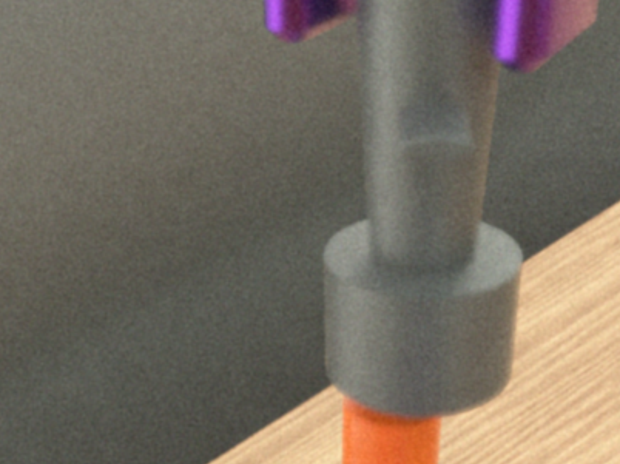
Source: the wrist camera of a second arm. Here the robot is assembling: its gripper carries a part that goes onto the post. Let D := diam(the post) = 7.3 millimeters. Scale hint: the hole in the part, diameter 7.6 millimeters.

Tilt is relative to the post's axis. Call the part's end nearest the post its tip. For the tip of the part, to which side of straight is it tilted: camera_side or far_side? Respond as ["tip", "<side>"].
["tip", "far_side"]
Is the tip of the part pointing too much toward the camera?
No
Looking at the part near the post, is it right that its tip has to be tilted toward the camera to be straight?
Yes
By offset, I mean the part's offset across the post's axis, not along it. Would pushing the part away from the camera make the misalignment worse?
No
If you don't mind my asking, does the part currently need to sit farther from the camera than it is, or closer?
farther
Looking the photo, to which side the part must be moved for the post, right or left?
Left
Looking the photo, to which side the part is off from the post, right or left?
Right
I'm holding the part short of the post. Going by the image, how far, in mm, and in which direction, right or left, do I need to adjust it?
1.7 mm, left
